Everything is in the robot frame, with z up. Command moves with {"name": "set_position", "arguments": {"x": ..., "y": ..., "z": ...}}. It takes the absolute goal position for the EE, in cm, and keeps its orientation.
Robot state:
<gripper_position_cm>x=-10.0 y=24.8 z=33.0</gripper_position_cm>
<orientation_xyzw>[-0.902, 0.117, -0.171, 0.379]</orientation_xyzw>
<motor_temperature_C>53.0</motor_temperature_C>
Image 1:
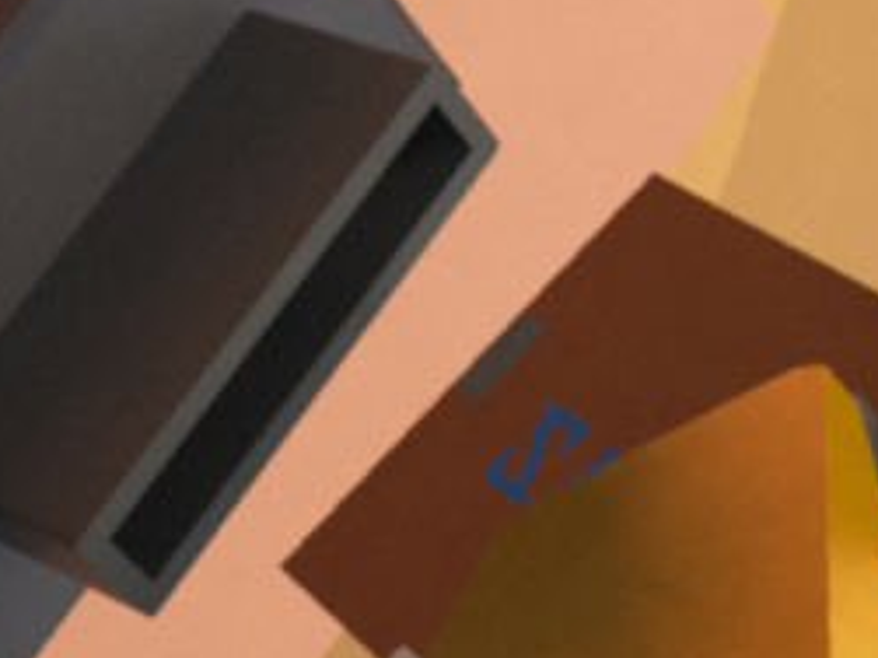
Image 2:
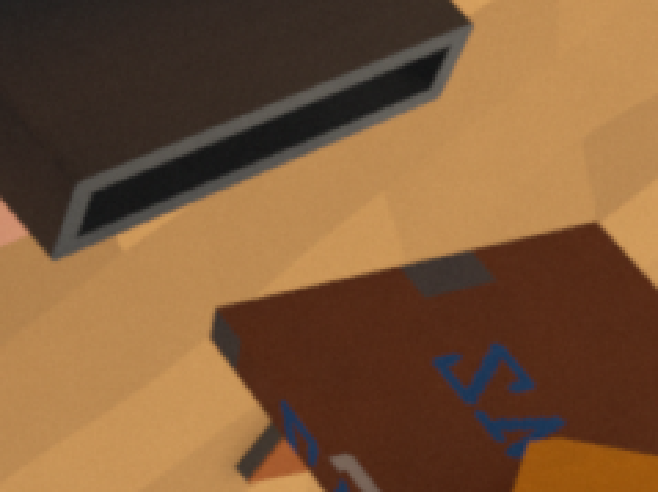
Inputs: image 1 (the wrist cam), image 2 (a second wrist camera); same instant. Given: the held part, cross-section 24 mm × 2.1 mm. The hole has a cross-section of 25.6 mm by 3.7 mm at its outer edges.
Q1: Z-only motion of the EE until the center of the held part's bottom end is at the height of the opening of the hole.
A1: {"name": "set_position", "arguments": {"x": -10.0, "y": 24.8, "z": 32.0}}
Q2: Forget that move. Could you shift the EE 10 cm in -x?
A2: {"name": "set_position", "arguments": {"x": -20.0, "y": 24.8, "z": 33.0}}
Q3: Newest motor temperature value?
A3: 53.0 C
